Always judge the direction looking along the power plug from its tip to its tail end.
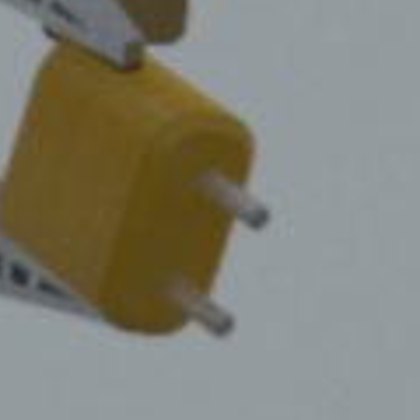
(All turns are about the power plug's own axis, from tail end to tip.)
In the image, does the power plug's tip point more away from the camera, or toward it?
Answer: toward
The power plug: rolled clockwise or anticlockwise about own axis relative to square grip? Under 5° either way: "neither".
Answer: clockwise
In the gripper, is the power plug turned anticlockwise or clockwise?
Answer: clockwise
